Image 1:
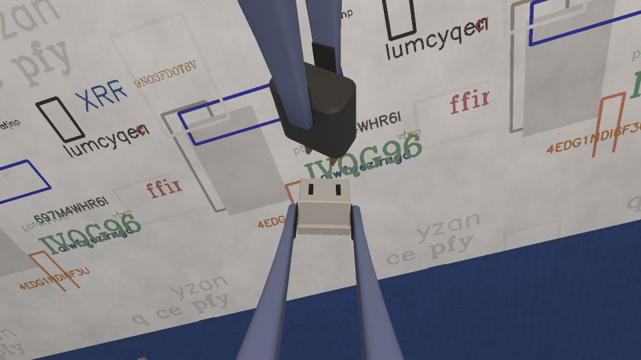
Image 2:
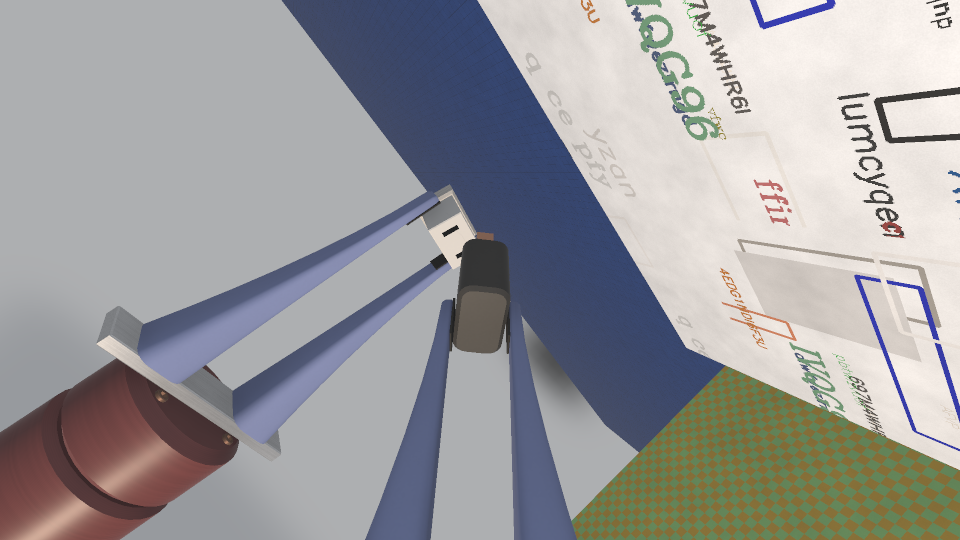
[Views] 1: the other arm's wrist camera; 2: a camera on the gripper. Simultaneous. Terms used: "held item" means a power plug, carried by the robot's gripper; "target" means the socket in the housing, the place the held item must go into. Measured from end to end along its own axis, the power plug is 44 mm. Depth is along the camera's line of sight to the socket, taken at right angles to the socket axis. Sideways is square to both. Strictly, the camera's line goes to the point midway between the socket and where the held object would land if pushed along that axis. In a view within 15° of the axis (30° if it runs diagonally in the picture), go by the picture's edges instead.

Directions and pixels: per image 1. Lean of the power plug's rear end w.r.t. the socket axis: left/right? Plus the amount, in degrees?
6 degrees left
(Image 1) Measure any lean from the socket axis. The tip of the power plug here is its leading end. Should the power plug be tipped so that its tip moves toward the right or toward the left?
Its tip should move toward the left.
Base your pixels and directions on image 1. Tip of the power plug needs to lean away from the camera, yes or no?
No
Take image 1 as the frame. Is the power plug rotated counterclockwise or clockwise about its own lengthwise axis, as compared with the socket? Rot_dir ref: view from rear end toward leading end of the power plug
Clockwise
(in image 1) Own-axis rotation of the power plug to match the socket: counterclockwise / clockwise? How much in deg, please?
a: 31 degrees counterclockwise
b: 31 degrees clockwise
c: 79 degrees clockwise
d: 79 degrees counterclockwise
a
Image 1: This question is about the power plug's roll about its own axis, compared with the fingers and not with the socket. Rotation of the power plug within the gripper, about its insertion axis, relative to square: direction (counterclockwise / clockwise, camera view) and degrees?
clockwise, 5°
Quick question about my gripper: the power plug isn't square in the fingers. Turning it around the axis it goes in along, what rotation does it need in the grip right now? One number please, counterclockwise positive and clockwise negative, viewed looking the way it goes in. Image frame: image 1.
5°
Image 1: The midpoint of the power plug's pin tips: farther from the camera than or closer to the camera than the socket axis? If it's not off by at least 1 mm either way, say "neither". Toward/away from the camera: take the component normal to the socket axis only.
Farther
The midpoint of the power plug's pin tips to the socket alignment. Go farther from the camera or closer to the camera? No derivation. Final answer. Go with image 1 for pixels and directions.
Closer
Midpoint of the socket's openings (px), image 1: (324, 189)
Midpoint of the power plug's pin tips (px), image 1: (323, 155)
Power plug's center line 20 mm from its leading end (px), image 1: (318, 127)
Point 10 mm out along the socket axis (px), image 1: (325, 173)
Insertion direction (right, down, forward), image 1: [-0.01, 0.70, 0.72]
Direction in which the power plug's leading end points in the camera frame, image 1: [0.10, 0.46, 0.88]
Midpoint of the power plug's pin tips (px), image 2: (483, 247)
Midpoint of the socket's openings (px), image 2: (457, 242)
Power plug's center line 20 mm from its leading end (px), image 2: (482, 278)
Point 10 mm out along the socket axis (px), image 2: (463, 254)
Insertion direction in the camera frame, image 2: [-0.28, -0.56, 0.78]
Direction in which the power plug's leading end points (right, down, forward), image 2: [0.02, -0.60, 0.80]
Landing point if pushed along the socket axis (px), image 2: (473, 230)
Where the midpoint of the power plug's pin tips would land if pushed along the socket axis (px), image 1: (322, 177)
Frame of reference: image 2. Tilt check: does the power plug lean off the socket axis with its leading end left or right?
Right
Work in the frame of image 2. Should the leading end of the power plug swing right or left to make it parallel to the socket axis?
Left
